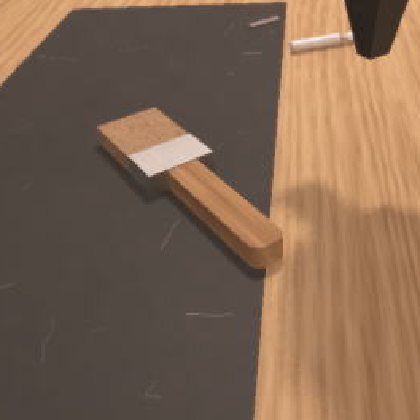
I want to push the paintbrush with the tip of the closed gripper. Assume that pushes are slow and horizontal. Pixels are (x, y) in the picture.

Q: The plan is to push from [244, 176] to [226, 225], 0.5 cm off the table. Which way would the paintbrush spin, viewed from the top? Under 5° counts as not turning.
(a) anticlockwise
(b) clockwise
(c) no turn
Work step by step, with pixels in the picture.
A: In the picture, it goes mostly down.
The center of mass is at [178, 170].
The push's line passes right of the center of mass.
Pushing down, right of the center of mass, turns it clockwise.
Answer: b
